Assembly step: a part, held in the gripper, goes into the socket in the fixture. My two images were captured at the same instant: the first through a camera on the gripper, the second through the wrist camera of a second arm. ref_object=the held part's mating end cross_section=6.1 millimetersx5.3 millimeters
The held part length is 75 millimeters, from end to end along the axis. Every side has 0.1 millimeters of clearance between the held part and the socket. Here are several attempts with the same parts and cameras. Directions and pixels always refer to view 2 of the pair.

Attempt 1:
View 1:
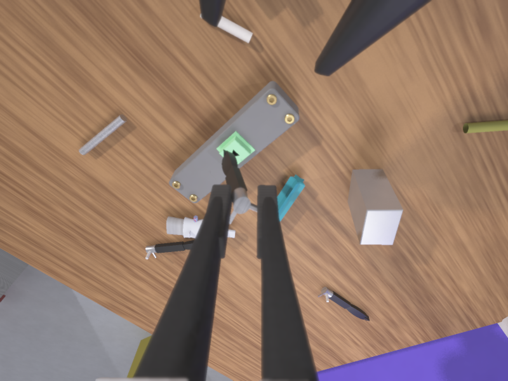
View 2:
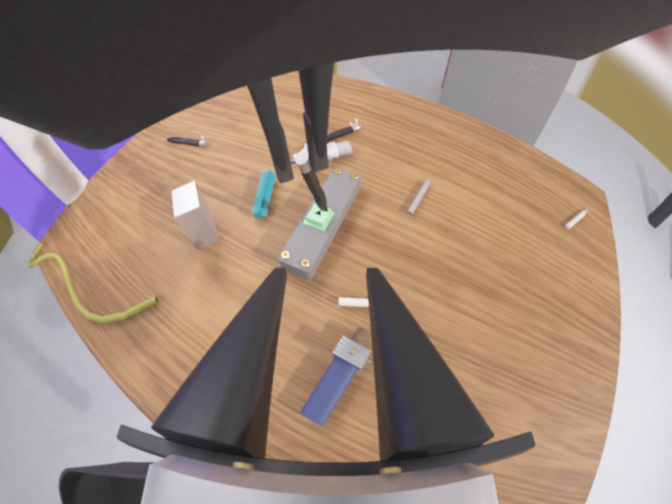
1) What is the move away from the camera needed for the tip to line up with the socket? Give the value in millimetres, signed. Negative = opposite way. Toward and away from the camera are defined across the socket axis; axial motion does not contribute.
3
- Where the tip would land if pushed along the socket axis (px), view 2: (325, 216)

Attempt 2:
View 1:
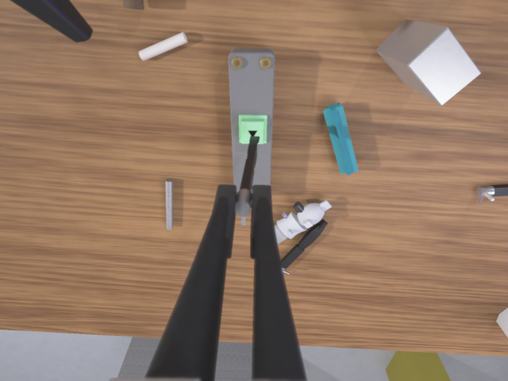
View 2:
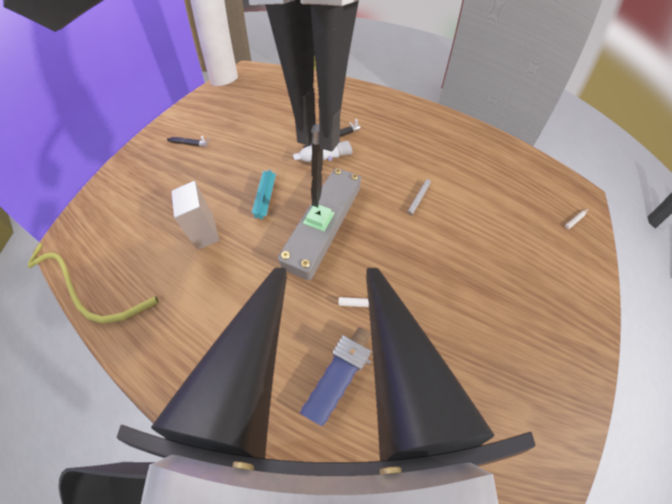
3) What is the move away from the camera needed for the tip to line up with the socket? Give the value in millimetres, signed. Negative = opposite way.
-1
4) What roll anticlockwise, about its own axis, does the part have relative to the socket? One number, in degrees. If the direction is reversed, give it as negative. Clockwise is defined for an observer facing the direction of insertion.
0
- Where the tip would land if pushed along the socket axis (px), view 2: (316, 212)

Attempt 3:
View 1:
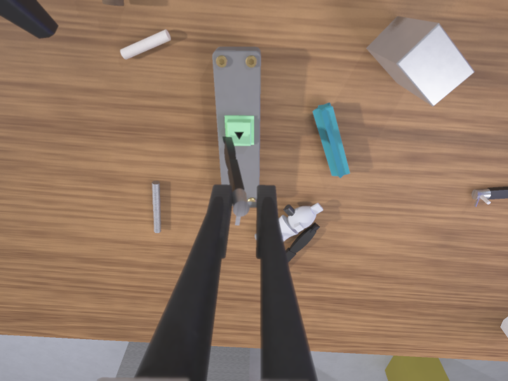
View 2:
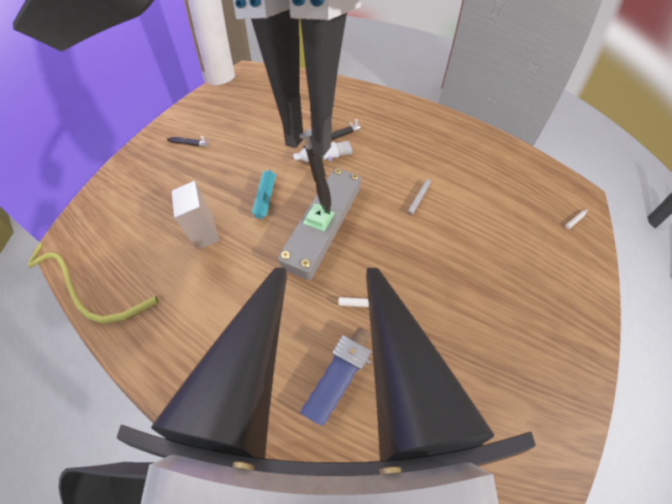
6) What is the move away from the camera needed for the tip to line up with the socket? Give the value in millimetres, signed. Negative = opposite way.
1
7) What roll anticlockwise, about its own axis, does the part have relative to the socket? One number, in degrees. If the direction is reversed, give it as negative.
-9
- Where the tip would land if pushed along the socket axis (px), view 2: (328, 214)

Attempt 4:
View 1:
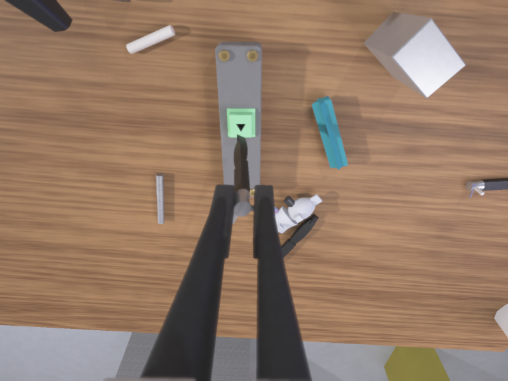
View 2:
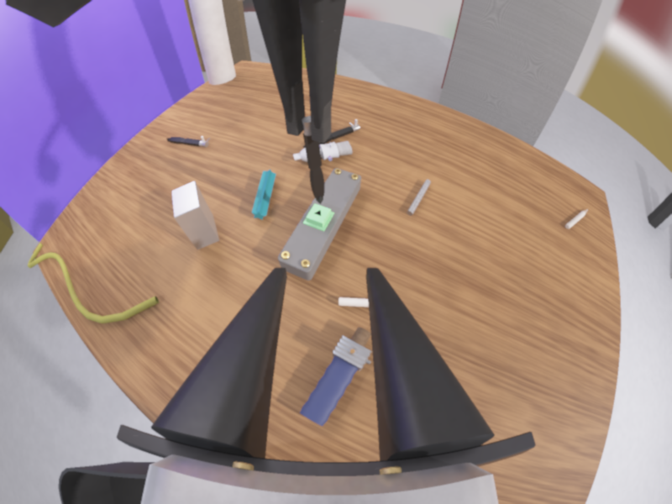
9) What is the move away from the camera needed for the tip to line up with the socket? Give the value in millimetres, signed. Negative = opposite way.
-3
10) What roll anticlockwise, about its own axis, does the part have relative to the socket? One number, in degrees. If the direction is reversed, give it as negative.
-27
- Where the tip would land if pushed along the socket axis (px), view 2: (320, 209)
